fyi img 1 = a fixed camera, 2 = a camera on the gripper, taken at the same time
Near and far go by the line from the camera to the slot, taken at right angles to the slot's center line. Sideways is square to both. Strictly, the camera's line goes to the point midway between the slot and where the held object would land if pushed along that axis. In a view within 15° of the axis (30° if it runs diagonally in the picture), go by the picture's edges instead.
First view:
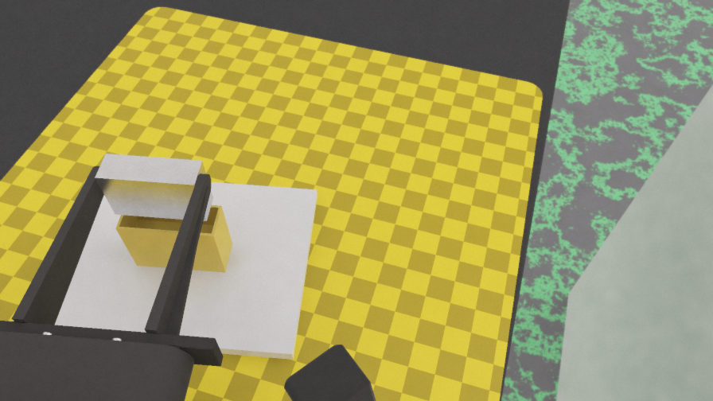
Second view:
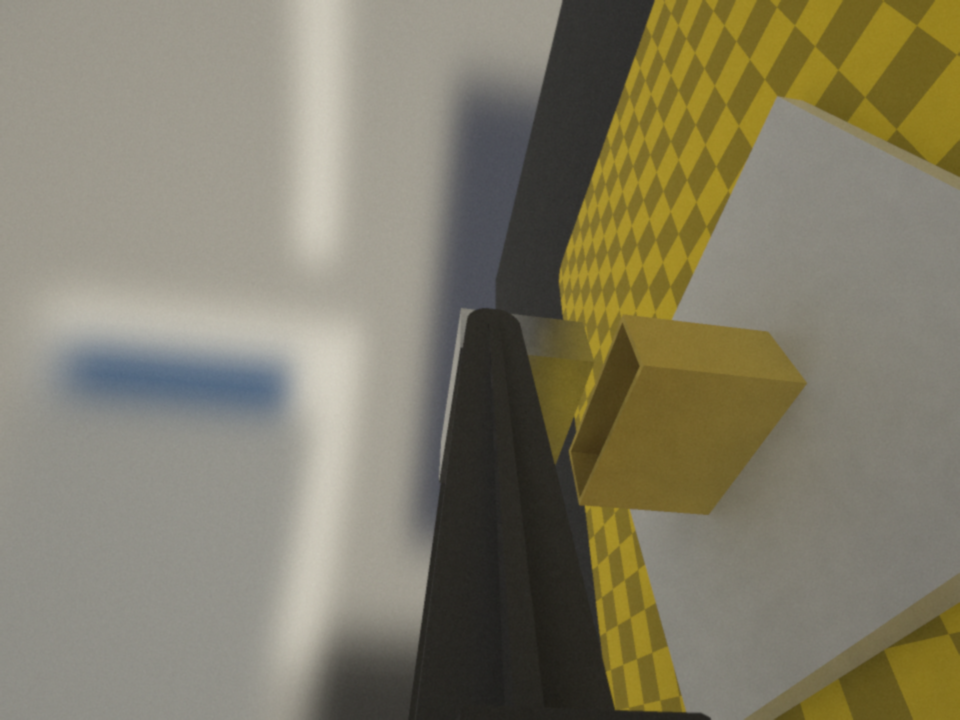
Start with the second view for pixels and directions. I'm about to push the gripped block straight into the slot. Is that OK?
Yes. It's lined up and straight, so push it straight in.
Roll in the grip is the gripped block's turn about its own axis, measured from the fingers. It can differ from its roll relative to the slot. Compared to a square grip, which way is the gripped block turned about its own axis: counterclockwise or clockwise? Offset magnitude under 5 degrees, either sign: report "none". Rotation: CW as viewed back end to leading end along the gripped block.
none
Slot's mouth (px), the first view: (169, 216)
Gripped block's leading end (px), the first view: (164, 206)
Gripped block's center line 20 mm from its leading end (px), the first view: (156, 187)
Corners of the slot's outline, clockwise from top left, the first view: (129, 200), (218, 207), (211, 233), (119, 226)
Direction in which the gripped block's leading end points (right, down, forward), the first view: [-0.02, 0.60, 0.80]
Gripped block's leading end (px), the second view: (563, 412)
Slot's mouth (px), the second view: (599, 415)
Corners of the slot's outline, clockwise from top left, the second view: (622, 321), (639, 366), (579, 498), (570, 451)
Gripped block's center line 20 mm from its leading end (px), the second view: (502, 406)
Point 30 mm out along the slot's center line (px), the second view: (510, 407)
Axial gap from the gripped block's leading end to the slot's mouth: 12.4 mm
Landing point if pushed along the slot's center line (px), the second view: (599, 415)
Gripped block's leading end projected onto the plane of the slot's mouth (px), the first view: (169, 216)
